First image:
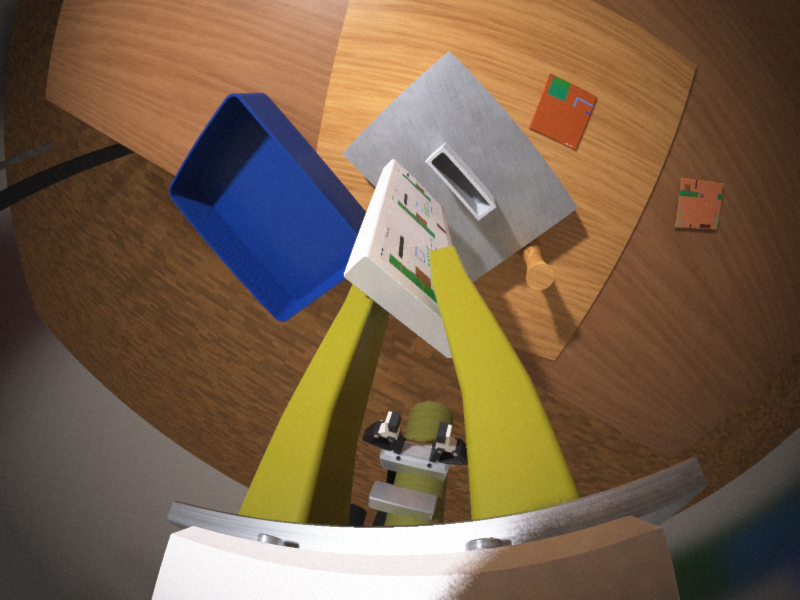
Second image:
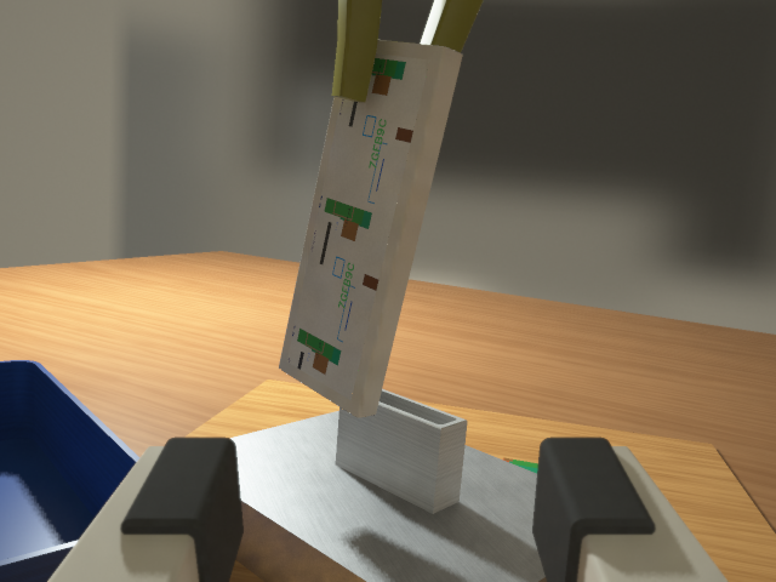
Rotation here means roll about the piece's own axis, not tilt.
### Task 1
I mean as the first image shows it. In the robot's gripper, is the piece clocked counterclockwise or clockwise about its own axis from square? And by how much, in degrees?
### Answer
Counterclockwise, 28°
